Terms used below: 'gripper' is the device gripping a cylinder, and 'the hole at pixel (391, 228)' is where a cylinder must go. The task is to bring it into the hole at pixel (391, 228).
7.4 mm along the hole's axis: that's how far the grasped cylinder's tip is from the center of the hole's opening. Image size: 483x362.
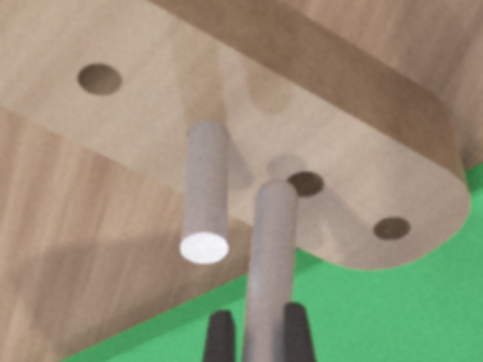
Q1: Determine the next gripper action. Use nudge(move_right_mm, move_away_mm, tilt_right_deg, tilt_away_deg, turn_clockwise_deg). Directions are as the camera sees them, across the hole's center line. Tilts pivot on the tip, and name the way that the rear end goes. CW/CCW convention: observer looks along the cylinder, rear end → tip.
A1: nudge(16.7, 22.3, 5, -2, 0)

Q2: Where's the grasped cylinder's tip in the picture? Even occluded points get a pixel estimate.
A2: x=277, y=183

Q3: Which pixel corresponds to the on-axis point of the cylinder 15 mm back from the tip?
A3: x=271, y=273

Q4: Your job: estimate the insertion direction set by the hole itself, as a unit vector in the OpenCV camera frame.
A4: [-0.04, -0.63, 0.77]

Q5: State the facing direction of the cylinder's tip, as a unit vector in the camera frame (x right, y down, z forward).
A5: [0.05, -0.66, 0.75]

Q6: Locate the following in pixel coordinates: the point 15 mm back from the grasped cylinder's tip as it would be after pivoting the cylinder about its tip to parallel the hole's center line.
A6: x=281, y=270

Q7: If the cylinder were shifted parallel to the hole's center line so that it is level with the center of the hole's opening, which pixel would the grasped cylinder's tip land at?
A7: x=276, y=146
